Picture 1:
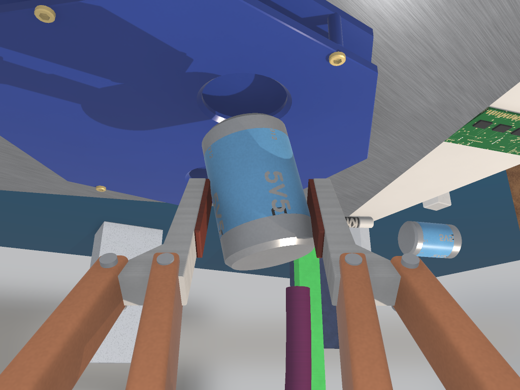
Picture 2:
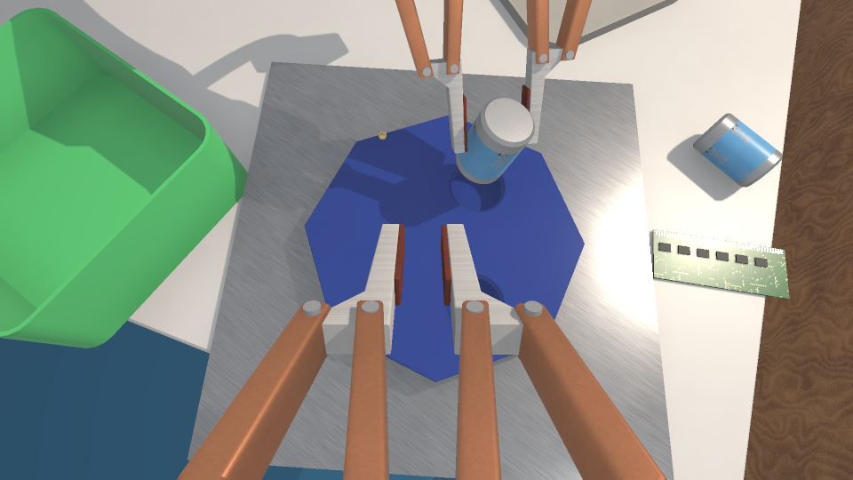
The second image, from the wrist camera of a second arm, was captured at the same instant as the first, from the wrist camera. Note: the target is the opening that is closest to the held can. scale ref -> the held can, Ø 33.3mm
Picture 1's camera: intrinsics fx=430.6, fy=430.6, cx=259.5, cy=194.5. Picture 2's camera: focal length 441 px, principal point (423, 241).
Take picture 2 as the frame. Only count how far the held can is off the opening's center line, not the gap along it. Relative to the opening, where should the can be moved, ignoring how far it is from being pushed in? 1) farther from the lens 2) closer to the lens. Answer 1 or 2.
2
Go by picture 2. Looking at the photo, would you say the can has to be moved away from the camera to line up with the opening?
No
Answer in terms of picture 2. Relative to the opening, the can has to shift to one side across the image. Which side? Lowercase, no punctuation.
right
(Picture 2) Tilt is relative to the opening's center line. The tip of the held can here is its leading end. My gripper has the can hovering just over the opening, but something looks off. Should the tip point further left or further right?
Further right.
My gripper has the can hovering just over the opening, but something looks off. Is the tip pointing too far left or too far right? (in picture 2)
Too far left.
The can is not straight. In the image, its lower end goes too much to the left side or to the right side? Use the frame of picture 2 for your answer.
left
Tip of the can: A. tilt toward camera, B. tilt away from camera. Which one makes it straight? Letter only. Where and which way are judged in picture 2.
B
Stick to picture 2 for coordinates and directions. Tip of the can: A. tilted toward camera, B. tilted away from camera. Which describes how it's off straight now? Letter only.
A
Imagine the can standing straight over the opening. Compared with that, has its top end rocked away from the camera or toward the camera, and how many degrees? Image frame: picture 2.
Away from the camera, 5 degrees.
